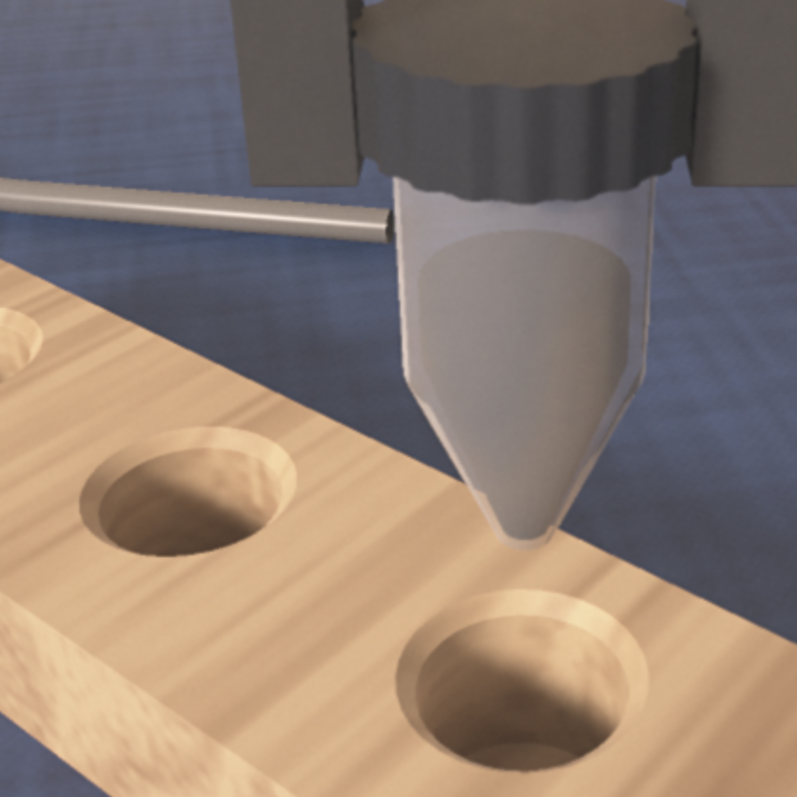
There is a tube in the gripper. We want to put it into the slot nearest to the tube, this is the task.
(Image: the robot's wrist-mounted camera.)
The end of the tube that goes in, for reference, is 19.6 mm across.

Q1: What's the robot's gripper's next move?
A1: It's lined up and straight, so push it straight in.
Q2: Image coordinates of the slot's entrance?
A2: (522, 674)
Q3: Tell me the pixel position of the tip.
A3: (524, 532)
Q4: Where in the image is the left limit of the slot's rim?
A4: (414, 674)
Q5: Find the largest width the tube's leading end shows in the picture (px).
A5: 56
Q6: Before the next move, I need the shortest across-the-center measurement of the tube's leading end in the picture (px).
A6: 35
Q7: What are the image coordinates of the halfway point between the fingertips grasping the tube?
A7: (525, 159)
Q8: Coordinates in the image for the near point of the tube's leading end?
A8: (525, 550)
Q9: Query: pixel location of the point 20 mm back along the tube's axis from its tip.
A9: (524, 336)
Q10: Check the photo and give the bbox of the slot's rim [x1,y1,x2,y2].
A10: [414, 601, 629, 756]
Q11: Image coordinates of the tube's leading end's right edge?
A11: (552, 532)
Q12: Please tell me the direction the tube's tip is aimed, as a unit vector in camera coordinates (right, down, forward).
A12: [0.00, 0.85, 0.53]
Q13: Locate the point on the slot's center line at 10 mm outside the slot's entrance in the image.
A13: (521, 593)
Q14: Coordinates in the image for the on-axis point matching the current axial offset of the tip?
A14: (521, 532)
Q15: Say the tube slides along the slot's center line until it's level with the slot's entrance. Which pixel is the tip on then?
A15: (524, 674)
